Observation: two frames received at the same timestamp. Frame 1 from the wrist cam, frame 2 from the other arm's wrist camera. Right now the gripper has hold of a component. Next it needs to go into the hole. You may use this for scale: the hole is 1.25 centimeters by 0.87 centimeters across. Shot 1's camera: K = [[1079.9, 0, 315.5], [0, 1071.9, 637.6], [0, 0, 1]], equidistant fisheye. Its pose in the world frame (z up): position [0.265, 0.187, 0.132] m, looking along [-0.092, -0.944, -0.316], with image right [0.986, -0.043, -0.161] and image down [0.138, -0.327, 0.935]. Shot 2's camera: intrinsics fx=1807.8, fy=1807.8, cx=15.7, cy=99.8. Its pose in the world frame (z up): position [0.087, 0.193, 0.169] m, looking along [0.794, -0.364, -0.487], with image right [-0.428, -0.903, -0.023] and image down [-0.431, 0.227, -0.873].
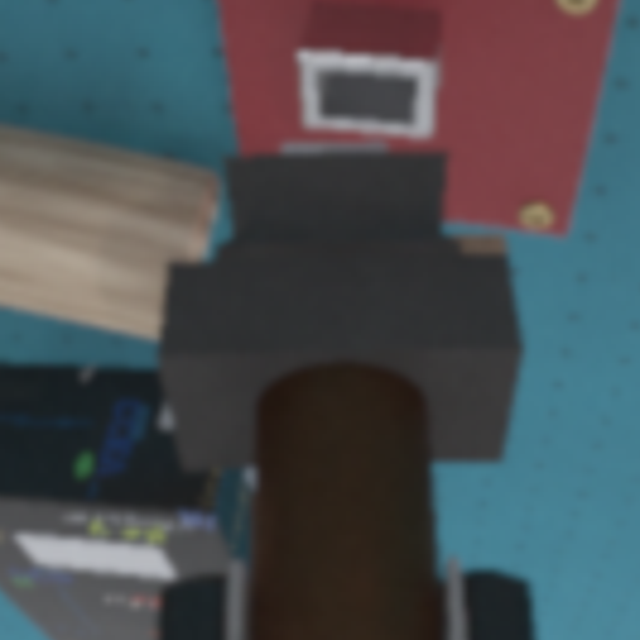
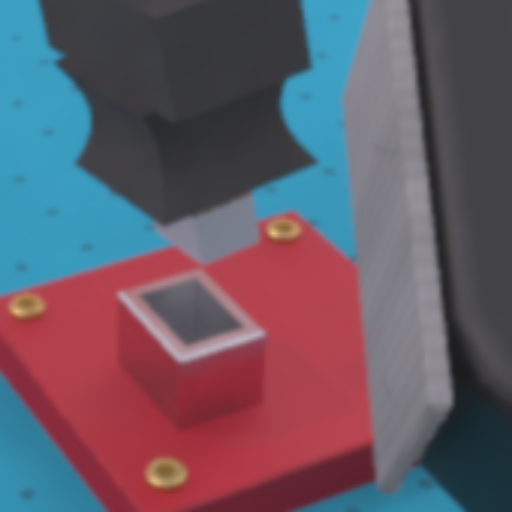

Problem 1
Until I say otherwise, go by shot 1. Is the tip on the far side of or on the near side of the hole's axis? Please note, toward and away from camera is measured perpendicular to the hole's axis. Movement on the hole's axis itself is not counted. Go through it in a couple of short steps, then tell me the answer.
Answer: Shot 1: tip at (335, 168), hole at (366, 97)
Shot 2: tip at (207, 237), hole at (190, 311)
Let g be the gap along the axis, d the offset away from shot 1's camera, and s the offset to the right in shot 1
s ≈ -1.8 mm
In shot 1 it looks 9.2 mm out along the axis: 0.68 g + 0.74 d + 0.01 s = 9.2
In shot 2 it looks 1.8 mm across the axis (right is positive): 0.93 d - 0.37 s = 1.8
Solving: g = 12.2 mm, d = 1.2 mm
So: far side
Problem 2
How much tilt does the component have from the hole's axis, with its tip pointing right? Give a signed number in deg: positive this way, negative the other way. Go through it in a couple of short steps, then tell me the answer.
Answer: Tip at (335, 168)
50 mm back along its center line: (343, 519)
If it were straight, that would be at (256, 545)
The difference has a component of 79.0 px right
At about 10.77 px/mm, that's 79.0 / 10.77 = 7.3 mm
Its back end leans asin(7.3 / 50) = 8° that way, so its tip points left
So: -8
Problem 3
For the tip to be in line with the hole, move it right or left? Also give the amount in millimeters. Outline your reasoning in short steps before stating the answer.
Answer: Tip at (335, 168), hole at (366, 97)
Gap along the axis ≈ 12.3 mm
Pushed straight in, it lands at (350, 101)
Its miss has a component of 14.8 px left
Scale that way ≈ 8.07 px/mm
Offset = 14.8 / 8.07 = 1.8 mm
So: right, 1.8 mm
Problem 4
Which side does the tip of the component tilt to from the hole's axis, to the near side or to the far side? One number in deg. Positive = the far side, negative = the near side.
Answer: 9
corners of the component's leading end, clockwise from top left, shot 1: (285, 144), (385, 141), (384, 192), (288, 194)
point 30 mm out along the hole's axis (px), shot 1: (329, 278)
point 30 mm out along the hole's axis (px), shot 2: (196, 109)
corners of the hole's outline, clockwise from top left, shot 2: (137, 295), (195, 277), (245, 327), (185, 346)
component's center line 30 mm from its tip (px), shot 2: (166, 19)
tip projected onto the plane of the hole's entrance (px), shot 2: (204, 317)
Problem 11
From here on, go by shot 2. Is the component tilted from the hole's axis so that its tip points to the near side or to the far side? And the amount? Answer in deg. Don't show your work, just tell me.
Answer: near side, 5 degrees
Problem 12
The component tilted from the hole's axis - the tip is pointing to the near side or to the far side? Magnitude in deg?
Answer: near side, 5 degrees
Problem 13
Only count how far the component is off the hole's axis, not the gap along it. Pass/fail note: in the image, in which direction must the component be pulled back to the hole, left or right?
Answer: Left
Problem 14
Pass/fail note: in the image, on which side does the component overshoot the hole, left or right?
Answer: Right
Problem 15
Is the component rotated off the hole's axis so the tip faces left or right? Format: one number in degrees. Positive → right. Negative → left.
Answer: 11
